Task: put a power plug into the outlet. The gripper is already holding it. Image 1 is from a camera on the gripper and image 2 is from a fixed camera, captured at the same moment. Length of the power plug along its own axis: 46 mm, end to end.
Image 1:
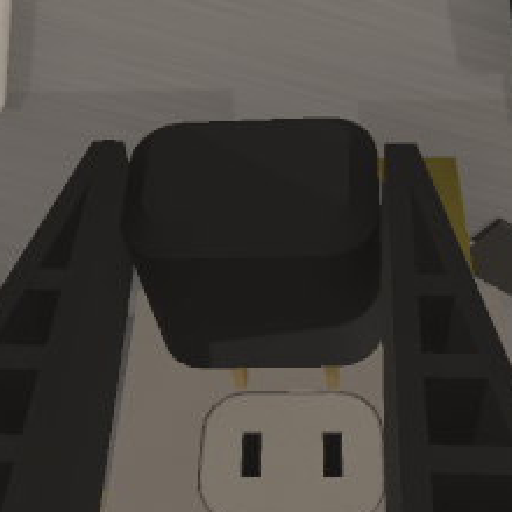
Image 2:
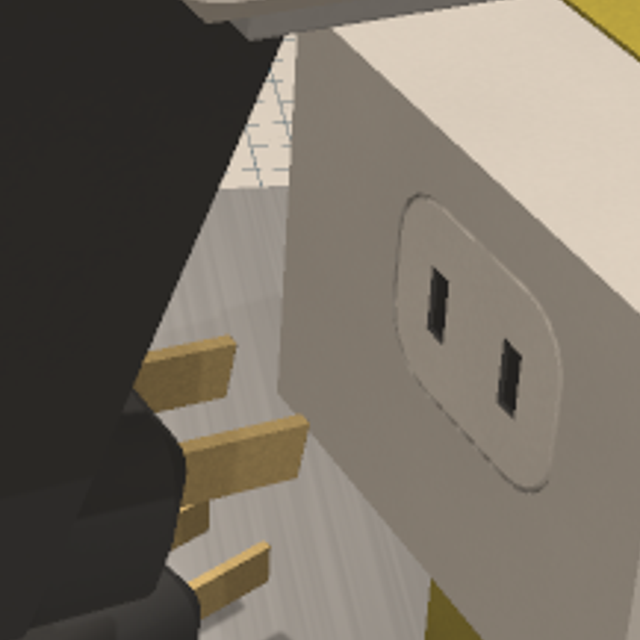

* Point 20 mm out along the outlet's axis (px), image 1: x=288, y=379
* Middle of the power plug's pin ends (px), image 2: x=265, y=404
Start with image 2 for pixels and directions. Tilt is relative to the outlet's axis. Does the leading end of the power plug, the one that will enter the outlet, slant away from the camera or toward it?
away
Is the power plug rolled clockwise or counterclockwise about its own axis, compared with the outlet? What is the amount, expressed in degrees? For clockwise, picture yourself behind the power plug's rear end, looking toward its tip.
2° clockwise
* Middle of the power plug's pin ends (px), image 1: x=287, y=369
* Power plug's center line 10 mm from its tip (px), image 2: x=173, y=425
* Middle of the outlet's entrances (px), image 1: x=292, y=454
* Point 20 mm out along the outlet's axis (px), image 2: x=291, y=397
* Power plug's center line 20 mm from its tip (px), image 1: x=272, y=296
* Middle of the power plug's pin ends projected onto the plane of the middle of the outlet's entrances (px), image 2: x=472, y=341
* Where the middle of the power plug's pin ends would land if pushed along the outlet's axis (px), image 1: x=292, y=454
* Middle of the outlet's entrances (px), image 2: x=472, y=341
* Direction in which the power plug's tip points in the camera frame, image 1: [0.10, 0.62, 0.78]
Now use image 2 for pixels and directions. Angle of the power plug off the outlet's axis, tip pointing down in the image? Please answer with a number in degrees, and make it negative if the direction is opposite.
3
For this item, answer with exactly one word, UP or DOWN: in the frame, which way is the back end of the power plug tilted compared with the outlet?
UP
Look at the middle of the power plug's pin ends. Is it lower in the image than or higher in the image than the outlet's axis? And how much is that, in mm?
0.0 mm
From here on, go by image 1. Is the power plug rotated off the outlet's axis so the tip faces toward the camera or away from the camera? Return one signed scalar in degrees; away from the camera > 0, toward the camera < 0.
8
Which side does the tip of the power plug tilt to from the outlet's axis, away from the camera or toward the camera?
Away
